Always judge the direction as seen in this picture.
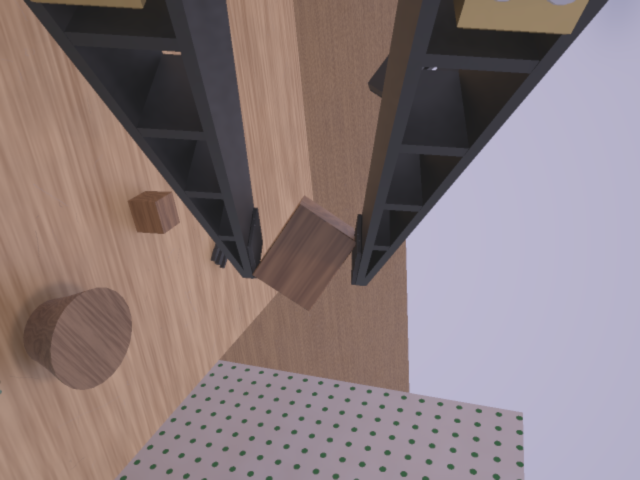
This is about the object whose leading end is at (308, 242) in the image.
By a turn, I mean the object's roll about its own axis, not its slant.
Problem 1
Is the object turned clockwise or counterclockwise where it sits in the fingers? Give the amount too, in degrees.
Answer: 31 degrees clockwise

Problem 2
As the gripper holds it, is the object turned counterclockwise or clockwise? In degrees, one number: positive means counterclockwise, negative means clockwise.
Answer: -31
